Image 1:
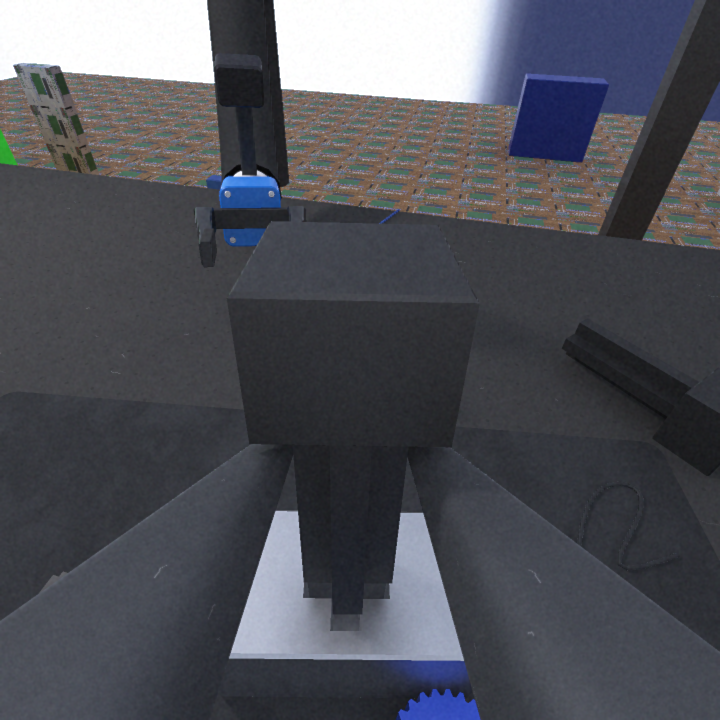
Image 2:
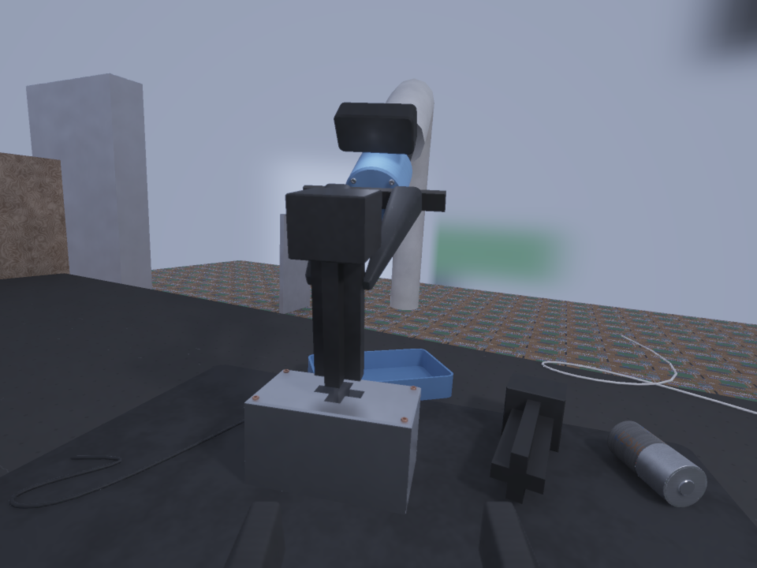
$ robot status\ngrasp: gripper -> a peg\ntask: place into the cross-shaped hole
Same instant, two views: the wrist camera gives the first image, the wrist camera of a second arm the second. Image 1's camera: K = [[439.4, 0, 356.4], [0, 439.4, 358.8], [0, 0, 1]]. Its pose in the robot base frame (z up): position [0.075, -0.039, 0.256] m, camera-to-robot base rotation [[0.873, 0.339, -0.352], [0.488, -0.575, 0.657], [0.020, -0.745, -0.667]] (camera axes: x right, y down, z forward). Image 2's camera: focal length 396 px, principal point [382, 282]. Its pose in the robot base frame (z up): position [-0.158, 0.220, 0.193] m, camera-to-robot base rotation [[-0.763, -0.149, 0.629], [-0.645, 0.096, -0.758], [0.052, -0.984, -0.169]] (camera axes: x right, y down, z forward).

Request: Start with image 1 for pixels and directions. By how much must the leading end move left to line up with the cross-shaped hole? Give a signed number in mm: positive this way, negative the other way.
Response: 0.5
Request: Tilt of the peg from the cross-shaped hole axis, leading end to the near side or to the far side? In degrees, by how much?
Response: Near side, 8°
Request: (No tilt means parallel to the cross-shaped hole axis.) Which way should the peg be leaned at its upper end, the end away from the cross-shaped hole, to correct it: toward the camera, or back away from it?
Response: Toward the camera
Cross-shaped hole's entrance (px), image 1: [346, 583]
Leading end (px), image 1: [348, 569]
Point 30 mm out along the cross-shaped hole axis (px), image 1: [347, 550]
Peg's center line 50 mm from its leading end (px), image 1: [349, 485]
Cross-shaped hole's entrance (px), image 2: [339, 391]
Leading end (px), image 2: [339, 374]
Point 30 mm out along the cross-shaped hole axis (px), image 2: [340, 352]
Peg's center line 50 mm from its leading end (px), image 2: [338, 311]
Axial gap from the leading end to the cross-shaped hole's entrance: 13.1 mm
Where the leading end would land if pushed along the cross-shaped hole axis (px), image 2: [338, 391]
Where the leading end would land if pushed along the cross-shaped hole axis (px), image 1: [348, 583]
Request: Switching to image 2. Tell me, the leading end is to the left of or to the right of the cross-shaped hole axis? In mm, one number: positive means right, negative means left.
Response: -0.5
